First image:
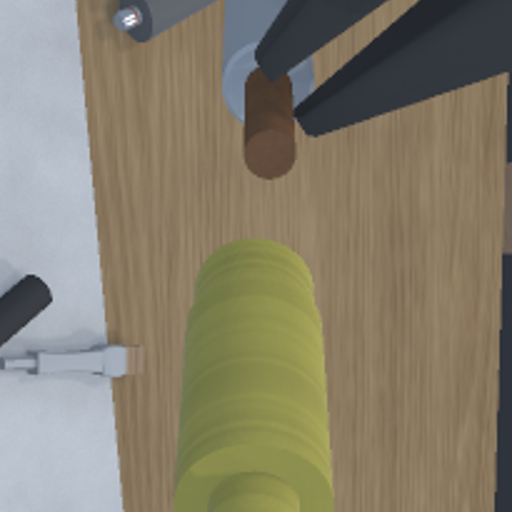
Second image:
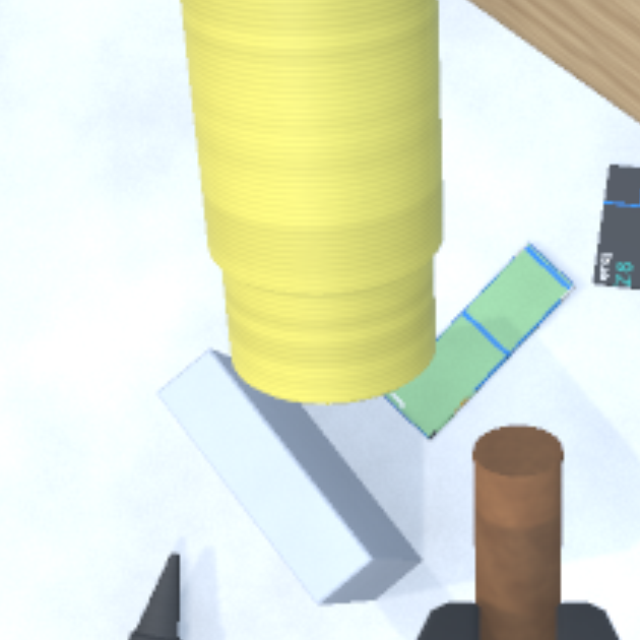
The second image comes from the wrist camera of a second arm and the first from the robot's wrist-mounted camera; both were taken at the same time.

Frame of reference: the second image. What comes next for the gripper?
Shift the held piece 12.9 mm right and 12.7 mm toward the camera. Then push it straight on.
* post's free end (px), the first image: (269,155)
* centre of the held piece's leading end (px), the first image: (254,290)
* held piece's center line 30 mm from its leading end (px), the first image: (253,435)
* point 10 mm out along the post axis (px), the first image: (270,196)
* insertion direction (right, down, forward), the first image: [0.00, -0.70, 0.72]
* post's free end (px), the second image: (518,450)
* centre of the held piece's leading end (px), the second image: (334,351)
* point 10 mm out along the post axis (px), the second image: (518,324)
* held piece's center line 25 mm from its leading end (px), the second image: (312,30)
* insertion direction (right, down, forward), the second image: [0.00, 0.86, 0.51]
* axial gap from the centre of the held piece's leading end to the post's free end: 0.9 mm
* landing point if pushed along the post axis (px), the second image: (335,360)
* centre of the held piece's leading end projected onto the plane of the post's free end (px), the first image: (254,286)
